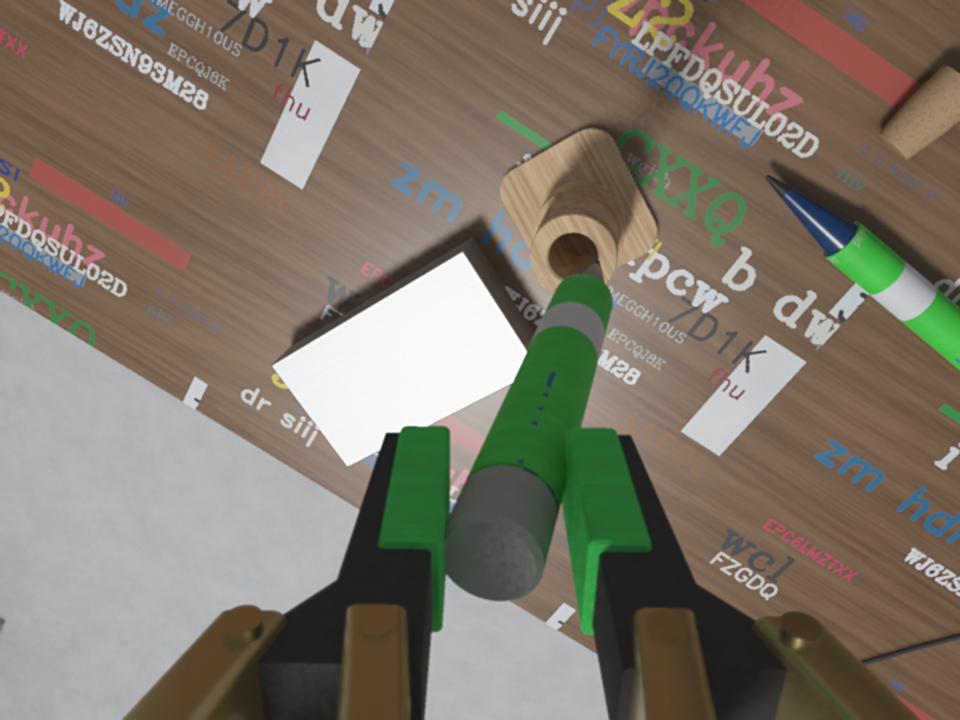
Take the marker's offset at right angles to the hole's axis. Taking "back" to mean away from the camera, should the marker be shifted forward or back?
back
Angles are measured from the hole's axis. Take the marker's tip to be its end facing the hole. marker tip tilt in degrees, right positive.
3
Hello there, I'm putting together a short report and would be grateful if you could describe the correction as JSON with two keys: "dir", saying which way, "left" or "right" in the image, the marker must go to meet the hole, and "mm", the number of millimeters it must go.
{"dir": "left", "mm": 8}
